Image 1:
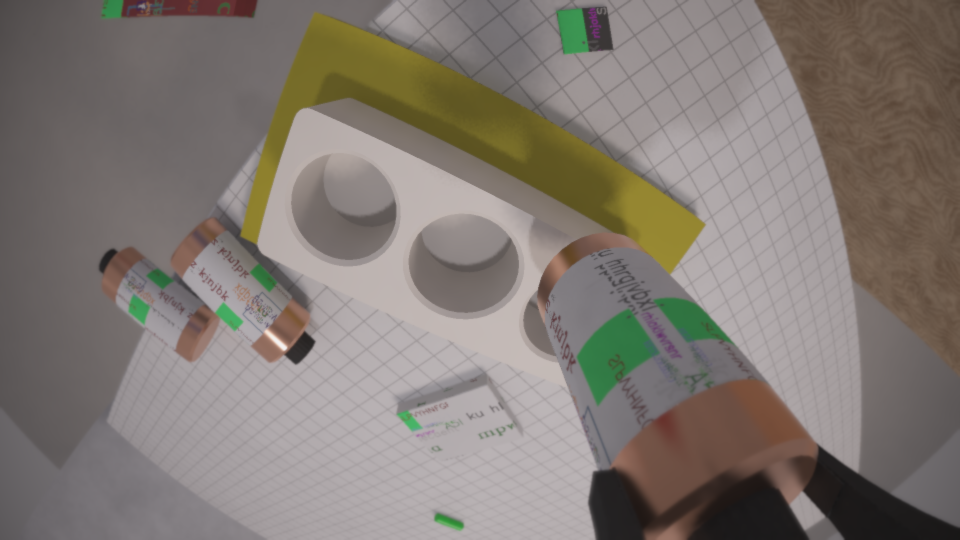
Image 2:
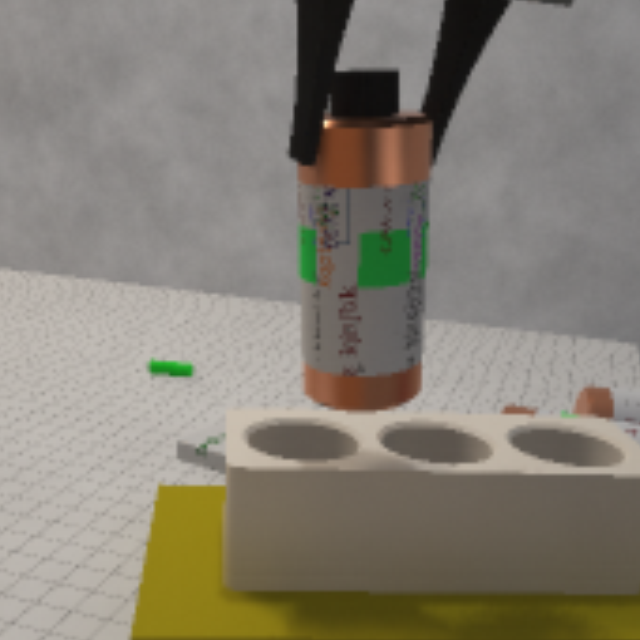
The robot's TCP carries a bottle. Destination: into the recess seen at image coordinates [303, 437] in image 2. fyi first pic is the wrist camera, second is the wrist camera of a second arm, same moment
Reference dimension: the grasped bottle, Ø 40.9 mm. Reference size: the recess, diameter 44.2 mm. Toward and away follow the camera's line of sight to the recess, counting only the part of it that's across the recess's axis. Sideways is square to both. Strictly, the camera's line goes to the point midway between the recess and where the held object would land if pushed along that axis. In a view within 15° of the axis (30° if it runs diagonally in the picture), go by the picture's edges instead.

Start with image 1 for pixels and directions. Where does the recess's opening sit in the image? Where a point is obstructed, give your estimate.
(574, 320)
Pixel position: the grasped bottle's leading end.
(595, 287)
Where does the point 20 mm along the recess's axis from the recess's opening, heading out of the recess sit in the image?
(583, 349)
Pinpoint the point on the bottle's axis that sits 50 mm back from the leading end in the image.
(659, 389)
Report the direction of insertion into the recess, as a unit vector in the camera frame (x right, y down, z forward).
[0.00, -0.46, 0.89]
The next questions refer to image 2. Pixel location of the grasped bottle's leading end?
(361, 392)
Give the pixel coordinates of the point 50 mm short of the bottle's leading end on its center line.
(362, 245)
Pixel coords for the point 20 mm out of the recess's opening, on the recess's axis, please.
(306, 388)
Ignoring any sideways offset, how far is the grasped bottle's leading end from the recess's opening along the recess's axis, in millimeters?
27.8 mm
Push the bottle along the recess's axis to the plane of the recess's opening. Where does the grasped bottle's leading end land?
(355, 465)
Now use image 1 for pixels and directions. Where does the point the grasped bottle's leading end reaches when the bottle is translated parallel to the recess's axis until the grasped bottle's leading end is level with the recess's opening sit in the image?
(578, 252)
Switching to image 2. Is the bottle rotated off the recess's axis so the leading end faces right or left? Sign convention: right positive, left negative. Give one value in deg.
4.5
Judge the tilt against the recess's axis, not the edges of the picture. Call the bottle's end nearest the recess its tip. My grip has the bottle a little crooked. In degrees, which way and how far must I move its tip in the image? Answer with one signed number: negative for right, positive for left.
4.5°
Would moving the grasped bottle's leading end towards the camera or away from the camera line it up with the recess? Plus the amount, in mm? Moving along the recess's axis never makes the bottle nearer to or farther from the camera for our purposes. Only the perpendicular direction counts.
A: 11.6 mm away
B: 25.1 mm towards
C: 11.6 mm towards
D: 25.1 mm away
D
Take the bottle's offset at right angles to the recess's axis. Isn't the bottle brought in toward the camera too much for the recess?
Yes
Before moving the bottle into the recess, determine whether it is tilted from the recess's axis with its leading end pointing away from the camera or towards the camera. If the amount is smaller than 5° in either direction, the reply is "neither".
neither
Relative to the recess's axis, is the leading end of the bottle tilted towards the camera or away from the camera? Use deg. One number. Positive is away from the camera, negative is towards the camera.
3.3
